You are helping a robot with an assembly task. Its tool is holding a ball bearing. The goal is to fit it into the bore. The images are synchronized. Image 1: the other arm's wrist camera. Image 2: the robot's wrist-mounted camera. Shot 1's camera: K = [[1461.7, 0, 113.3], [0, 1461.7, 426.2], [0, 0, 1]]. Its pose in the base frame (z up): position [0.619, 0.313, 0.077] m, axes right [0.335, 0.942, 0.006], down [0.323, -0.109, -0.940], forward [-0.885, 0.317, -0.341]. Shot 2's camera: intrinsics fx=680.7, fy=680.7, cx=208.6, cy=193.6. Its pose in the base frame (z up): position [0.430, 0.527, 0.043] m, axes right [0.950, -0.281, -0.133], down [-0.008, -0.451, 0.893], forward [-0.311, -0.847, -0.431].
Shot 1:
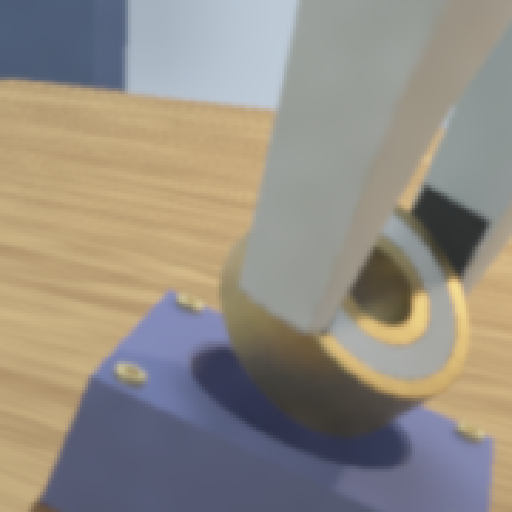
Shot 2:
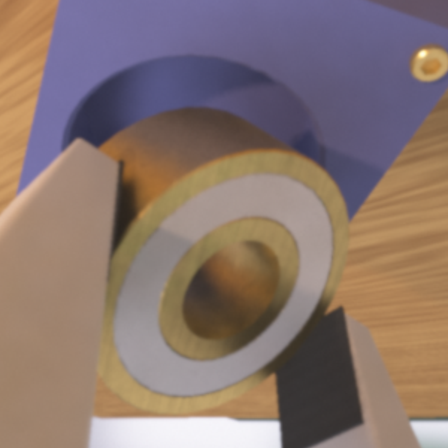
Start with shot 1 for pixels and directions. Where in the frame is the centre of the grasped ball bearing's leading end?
[315, 329]
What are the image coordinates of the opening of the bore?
[300, 401]
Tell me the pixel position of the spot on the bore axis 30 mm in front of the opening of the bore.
[369, 256]
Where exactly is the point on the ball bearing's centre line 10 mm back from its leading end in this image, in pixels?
[351, 304]
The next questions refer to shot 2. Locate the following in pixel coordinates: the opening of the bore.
[193, 167]
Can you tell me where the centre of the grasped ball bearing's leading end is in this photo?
[175, 234]
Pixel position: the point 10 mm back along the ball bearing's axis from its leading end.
[206, 265]
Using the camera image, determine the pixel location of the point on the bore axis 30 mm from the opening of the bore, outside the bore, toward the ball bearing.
[187, 311]
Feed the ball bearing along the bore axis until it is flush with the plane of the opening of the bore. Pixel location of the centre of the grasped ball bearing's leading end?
[178, 177]
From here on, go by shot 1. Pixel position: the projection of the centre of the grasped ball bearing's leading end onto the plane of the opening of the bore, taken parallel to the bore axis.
[285, 391]
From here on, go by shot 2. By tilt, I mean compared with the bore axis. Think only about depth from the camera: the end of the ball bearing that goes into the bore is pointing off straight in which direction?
Away from the camera
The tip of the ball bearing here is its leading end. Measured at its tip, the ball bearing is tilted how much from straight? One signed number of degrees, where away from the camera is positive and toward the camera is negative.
+17.4°
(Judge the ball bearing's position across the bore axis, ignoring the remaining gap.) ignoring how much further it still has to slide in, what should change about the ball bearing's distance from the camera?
make it closer
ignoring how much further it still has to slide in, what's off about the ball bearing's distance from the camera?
it's too far
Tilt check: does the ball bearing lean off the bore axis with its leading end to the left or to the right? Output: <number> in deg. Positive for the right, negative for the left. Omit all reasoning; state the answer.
-30.3
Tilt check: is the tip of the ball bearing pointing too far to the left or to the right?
left
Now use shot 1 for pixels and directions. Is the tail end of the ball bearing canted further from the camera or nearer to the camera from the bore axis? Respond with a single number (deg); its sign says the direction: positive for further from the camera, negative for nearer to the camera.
-26.8
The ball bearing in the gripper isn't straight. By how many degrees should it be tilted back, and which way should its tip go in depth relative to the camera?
26.8°, tip toward the camera
